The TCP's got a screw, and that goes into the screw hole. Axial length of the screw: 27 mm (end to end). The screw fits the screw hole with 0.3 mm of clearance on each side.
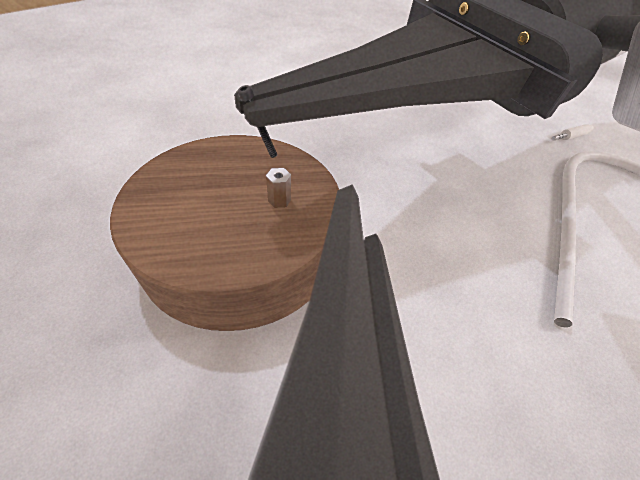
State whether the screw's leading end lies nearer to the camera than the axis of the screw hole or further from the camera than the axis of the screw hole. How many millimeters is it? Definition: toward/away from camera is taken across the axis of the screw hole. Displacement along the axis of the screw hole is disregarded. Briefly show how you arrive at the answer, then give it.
Lower end at (274, 155), screw hole at (278, 175)
Gap along the axis ≈ 7.9 mm
Pushed straight in, it lands at (274, 172)
Its miss has a component of 3.2 px further from the camera
Scale that way ≈ 1.62 px/mm
Offset = 3.2 / 1.62 = 2.0 mm
So: 2.0 mm further
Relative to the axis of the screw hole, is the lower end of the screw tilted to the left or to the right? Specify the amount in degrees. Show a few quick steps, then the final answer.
Lower end at (274, 155)
20 mm back along its center line: (253, 109)
If it were straight, that would be at (271, 105)
The difference has a component of 18.5 px to the left
At about 3.04 px/mm, that's 18.5 / 3.04 = 6.1 mm
Its rear end leans asin(6.1 / 20) = 18° that way, so its lower end points to the right
So: 18° right
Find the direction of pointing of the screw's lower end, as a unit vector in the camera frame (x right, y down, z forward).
[0.22, 0.56, 0.80]
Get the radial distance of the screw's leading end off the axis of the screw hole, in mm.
2.4
